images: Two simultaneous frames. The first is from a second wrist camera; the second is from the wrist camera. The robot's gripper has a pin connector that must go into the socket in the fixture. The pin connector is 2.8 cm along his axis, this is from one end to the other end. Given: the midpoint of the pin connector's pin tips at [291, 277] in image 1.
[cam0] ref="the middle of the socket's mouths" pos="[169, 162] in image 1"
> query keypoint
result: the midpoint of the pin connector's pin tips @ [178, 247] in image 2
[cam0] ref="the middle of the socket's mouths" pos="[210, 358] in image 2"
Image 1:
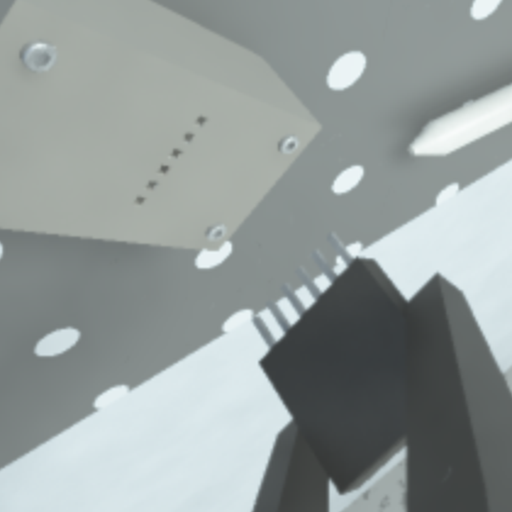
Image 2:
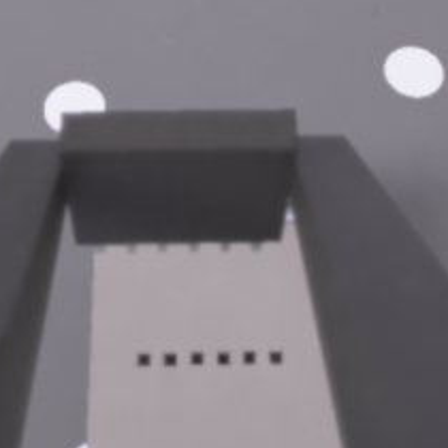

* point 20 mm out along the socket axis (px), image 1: [230, 251]
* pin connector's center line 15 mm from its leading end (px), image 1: [348, 359]
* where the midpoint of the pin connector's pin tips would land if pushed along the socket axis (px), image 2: [179, 336]
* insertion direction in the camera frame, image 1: [-0.58, -0.69, 0.43]
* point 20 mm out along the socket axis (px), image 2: [213, 302]
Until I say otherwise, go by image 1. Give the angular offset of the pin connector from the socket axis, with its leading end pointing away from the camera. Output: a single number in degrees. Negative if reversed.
1
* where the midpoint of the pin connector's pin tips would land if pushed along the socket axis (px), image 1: [197, 147]
